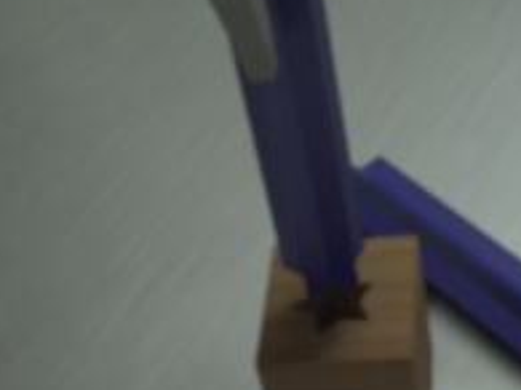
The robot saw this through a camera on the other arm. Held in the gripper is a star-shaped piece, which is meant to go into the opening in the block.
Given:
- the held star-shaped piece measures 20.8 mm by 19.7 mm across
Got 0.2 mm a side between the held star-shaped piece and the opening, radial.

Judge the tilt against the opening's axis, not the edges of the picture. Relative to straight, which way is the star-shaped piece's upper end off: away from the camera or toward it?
Its upper end is off toward the camera.
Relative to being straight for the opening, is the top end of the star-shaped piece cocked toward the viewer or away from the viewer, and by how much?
Toward the viewer, 6°
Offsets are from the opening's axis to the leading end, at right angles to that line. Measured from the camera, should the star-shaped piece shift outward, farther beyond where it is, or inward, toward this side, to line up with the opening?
Inward
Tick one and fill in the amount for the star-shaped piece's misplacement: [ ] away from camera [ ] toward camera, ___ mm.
Away from camera, 4.2 mm
